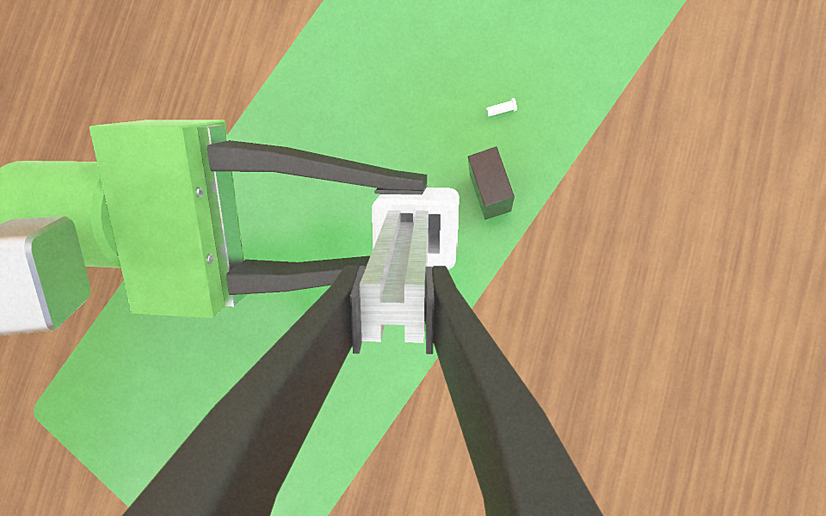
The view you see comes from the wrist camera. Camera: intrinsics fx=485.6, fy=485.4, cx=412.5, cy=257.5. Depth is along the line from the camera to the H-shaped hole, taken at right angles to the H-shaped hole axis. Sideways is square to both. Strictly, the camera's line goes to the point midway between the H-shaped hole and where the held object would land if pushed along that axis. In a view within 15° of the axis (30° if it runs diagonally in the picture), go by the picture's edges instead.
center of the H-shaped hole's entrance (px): (419, 233)
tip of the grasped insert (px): (408, 229)
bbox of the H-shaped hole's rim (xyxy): [398, 212, 440, 253]
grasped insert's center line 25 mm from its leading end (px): (405, 246)
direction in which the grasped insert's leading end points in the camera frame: [0.04, -0.33, 0.94]
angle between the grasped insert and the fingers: 2°
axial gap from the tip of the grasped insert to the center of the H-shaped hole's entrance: 1 mm
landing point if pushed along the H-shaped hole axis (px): (408, 229)
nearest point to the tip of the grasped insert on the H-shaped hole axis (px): (419, 234)
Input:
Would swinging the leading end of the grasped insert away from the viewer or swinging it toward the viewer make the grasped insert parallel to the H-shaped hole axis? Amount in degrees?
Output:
toward, 2°
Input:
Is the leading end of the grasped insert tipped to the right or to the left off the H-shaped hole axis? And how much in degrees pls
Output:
left, 4°
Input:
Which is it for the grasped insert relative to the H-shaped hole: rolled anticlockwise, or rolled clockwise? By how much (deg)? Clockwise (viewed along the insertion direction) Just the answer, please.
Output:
0°
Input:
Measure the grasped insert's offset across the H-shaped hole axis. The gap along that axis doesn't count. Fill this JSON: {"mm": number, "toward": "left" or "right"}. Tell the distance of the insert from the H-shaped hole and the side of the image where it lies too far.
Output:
{"mm": 5, "toward": "left"}
